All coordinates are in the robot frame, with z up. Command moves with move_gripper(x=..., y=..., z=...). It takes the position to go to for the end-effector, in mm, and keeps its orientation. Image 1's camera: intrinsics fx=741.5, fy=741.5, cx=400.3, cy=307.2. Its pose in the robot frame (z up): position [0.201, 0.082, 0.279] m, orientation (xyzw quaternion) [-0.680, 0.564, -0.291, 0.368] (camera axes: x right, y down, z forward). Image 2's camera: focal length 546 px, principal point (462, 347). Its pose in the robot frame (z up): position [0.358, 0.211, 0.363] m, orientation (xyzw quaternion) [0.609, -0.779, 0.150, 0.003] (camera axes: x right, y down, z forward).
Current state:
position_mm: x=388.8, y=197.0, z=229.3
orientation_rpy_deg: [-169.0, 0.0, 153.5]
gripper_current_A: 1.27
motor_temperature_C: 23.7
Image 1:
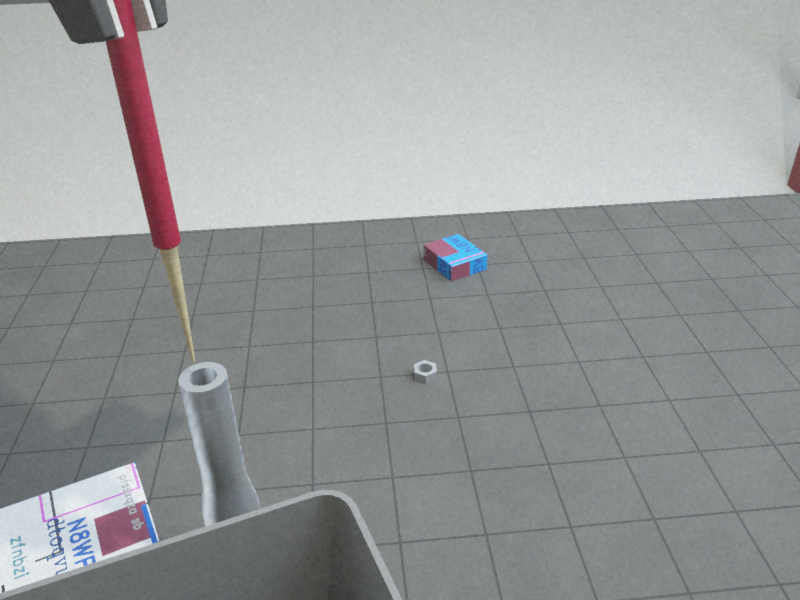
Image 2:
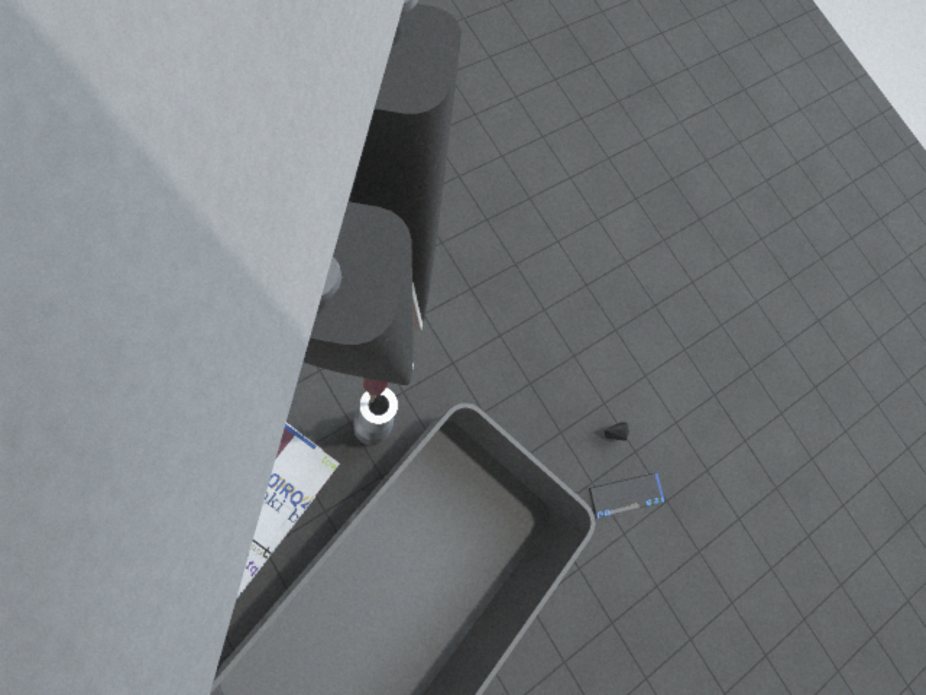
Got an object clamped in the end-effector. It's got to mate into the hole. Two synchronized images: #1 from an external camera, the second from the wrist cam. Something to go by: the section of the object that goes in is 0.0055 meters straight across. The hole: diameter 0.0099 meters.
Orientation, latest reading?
[-169.0, 0.0, 153.5]
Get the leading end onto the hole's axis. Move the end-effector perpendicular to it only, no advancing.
move_gripper(x=387.3, y=193.9, z=229.3)
